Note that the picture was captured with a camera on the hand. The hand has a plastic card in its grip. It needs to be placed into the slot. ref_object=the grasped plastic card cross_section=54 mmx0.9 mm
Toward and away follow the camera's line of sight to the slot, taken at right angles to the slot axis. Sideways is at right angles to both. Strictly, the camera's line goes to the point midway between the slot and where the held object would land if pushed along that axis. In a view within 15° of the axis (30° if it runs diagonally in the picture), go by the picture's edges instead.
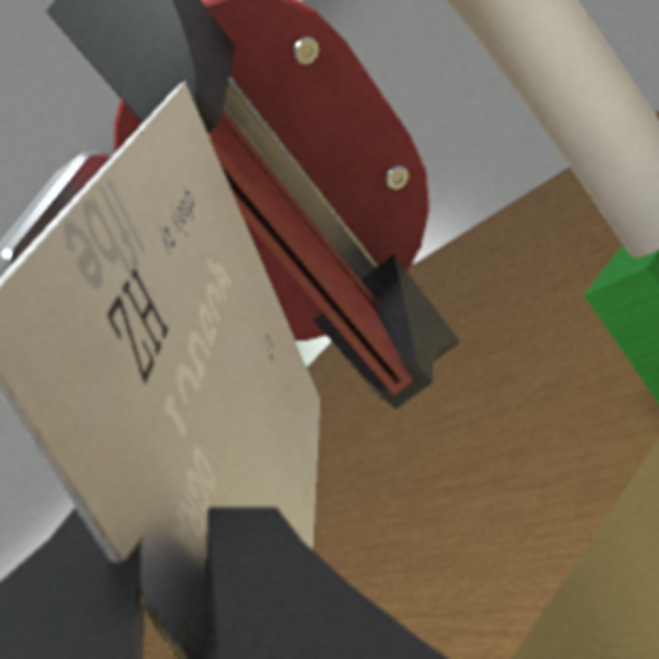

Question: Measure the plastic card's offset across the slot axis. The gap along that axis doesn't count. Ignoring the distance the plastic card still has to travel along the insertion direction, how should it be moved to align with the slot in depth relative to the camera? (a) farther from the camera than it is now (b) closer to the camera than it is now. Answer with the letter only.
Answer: a

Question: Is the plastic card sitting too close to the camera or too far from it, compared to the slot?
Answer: Too close

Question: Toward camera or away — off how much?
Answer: 10 mm toward the camera.

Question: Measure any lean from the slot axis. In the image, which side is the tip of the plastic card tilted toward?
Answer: Right

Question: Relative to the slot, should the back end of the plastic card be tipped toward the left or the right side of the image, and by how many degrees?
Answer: Toward the right side, 9 degrees

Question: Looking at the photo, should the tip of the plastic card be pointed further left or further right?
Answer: It should be pointed further left.

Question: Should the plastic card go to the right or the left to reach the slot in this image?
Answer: The right

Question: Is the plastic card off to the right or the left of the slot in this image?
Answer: The left

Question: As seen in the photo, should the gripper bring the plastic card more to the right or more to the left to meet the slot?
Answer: It should bring it more to the right.

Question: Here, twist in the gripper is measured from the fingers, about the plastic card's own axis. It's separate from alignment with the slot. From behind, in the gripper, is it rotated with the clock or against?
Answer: against

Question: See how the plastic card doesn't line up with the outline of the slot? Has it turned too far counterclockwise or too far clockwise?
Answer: clockwise

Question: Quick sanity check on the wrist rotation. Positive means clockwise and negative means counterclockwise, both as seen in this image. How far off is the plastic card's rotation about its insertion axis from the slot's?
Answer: 16°
